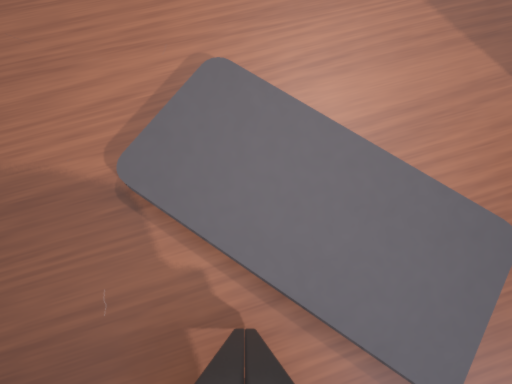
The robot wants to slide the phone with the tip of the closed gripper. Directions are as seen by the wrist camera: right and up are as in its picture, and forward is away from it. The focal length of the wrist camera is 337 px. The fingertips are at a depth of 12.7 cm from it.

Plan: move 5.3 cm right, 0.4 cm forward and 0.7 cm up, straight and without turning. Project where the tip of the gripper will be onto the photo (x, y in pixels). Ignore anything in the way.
(381, 310)

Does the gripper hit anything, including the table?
Yes.

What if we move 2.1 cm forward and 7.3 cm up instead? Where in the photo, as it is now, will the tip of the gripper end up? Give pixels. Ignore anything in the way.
(246, 147)
